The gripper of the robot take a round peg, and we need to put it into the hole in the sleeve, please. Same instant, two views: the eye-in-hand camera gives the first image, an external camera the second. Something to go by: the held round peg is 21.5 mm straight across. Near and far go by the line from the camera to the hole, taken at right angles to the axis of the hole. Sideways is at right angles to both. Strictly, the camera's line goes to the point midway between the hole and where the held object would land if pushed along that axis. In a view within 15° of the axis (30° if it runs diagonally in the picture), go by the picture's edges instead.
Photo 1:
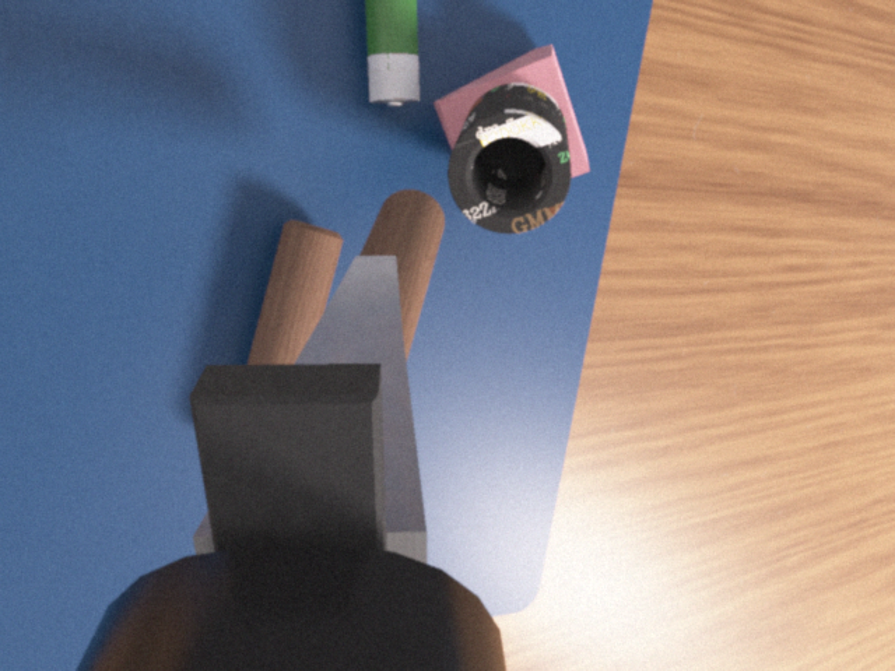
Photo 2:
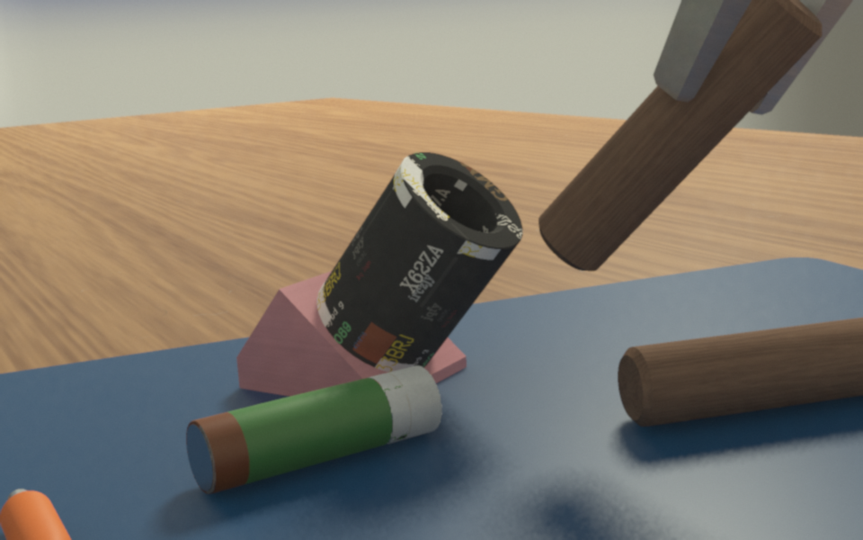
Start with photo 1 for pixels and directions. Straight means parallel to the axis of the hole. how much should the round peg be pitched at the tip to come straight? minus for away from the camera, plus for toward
-7°
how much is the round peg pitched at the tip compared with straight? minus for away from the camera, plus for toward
+7°
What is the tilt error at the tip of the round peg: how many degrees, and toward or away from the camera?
7° toward the camera
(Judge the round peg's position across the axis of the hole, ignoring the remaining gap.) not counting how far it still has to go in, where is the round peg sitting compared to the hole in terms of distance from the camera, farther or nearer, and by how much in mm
farther, 19.5 mm
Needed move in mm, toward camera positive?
19.5 mm
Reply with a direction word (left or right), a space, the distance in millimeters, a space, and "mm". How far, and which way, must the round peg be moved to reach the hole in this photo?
right 25.9 mm
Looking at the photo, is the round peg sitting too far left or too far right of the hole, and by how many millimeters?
Too far left, 25.9 mm
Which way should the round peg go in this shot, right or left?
It should go right.
